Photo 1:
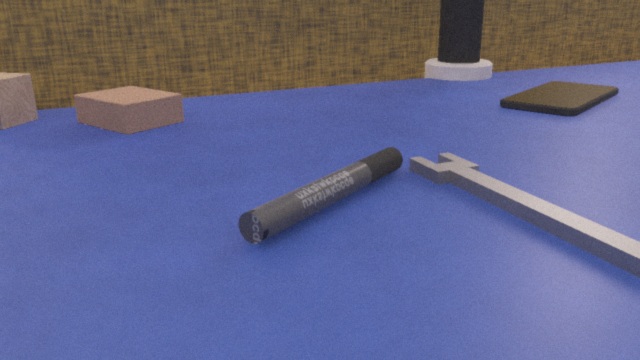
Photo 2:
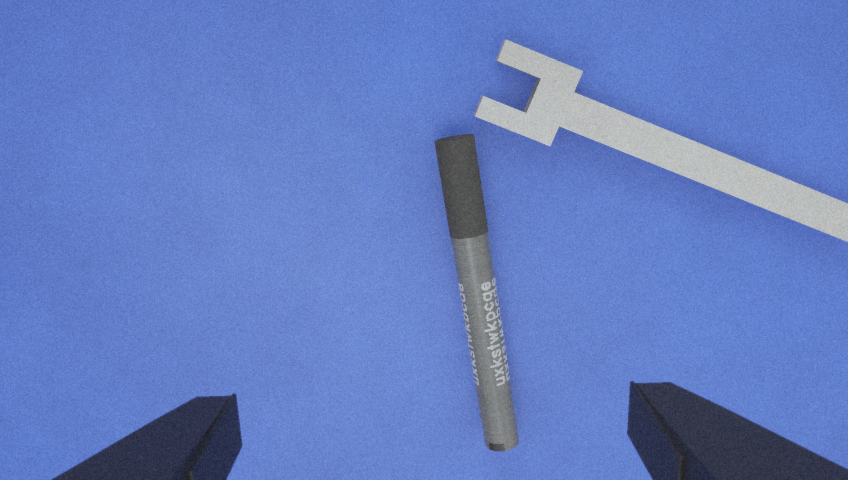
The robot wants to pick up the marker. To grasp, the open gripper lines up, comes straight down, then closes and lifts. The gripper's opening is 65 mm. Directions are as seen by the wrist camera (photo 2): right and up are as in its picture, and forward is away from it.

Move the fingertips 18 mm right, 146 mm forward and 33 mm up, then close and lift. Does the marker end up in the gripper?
No.

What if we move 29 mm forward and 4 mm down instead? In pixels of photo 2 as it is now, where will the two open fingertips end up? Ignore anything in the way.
(278, 401) and (585, 391)

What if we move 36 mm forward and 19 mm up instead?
(285, 290) and (576, 281)

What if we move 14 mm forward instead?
(261, 398) and (604, 388)

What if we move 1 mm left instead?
(232, 418) and (620, 406)

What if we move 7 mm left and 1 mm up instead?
(199, 414) and (587, 402)

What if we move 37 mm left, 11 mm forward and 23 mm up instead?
(53, 280) and (405, 268)

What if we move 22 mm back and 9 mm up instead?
(192, 401) and (681, 386)
